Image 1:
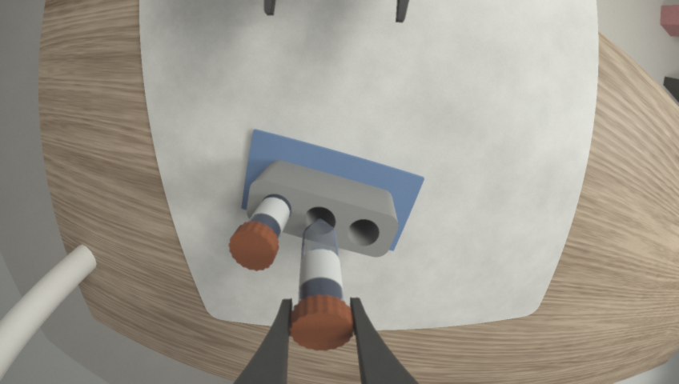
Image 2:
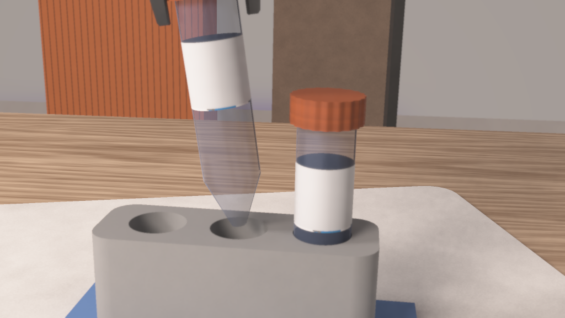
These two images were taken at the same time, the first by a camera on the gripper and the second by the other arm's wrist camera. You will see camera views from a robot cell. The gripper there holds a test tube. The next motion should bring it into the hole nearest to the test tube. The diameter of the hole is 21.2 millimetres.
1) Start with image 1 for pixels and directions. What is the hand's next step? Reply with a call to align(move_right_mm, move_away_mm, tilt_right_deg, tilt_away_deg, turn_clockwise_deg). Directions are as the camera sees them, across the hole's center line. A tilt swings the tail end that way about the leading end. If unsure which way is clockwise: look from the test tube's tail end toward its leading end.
align(0.1, 0.0, -8, 1, 0)
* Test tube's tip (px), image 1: (319,222)
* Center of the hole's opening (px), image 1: (319,220)
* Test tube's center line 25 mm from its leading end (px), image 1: (319,243)
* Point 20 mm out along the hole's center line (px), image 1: (315,237)
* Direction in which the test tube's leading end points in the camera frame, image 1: [-0.07, -0.41, 0.91]
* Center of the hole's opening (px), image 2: (239,227)
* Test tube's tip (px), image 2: (239,224)
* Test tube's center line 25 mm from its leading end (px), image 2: (229,158)
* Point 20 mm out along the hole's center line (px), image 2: (239,175)
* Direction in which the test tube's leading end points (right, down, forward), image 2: [0.12, 0.95, 0.29]
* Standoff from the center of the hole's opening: 1.5 mm
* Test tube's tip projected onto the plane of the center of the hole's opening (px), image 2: (239,227)
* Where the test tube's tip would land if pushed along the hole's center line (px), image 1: (319,220)
